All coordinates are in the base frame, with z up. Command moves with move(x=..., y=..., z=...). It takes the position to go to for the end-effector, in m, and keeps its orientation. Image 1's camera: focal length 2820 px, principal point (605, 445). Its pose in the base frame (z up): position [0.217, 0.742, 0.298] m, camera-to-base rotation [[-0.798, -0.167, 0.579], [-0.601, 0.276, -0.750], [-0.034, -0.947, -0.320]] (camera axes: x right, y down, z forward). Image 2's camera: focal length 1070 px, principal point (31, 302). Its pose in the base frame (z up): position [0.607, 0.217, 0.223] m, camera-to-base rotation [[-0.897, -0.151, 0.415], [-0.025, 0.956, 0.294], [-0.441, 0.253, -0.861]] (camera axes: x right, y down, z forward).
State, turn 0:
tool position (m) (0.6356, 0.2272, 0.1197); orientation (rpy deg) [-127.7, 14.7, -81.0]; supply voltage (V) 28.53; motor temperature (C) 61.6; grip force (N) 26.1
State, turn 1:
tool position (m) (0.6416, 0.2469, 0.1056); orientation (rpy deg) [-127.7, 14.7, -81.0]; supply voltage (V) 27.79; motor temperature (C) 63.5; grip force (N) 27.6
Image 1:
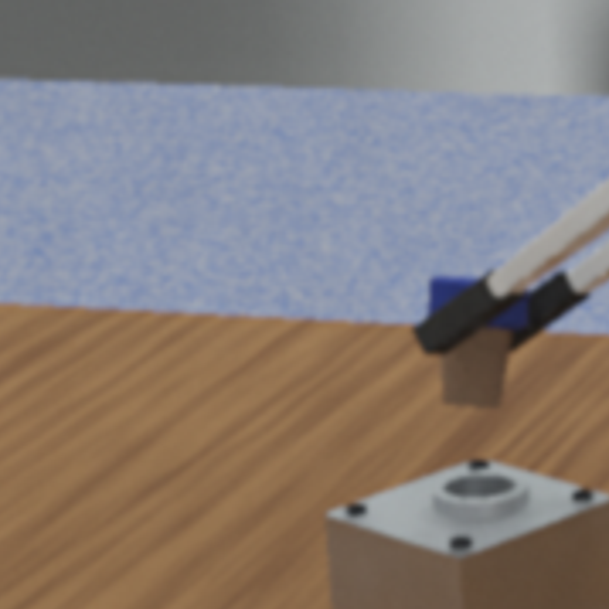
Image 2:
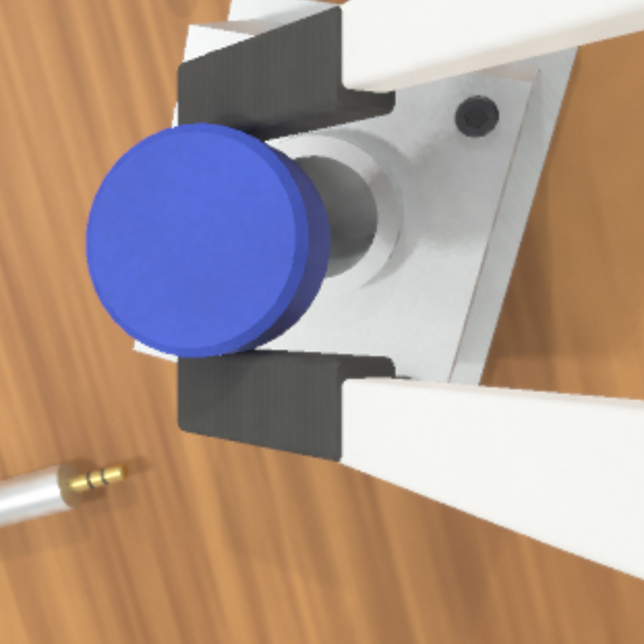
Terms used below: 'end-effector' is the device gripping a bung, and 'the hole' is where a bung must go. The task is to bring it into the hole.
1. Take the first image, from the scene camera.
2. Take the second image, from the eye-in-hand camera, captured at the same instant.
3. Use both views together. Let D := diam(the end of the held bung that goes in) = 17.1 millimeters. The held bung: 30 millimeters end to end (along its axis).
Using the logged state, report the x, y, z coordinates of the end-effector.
(0.6416, 0.2469, 0.1056)
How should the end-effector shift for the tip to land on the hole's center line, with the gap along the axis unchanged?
move(x=0.6408, y=0.2463, z=0.1056)
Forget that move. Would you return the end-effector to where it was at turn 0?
move(x=0.6356, y=0.2272, z=0.1197)
